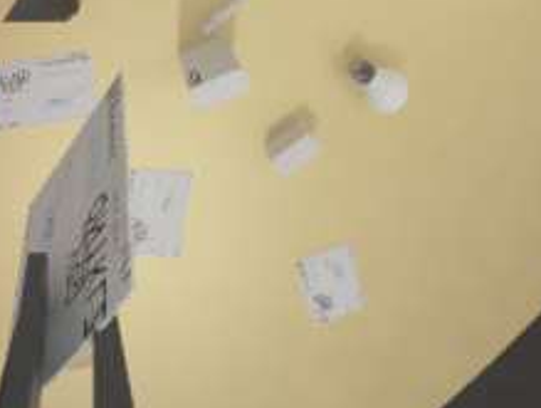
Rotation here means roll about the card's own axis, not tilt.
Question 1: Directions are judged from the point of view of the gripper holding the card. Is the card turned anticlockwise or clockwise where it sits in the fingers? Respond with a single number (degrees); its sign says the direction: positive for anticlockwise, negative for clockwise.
-31

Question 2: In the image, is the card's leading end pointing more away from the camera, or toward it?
away

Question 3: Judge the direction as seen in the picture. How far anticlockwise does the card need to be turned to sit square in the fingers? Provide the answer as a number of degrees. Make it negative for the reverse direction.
31

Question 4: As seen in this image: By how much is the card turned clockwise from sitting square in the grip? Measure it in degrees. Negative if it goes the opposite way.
31
